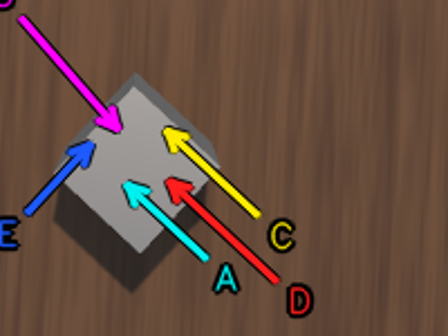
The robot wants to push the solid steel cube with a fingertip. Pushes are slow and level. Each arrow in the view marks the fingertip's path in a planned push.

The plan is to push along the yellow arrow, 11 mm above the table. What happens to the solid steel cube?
It slides, and turns counterclockwise by about 45° (seen from above).
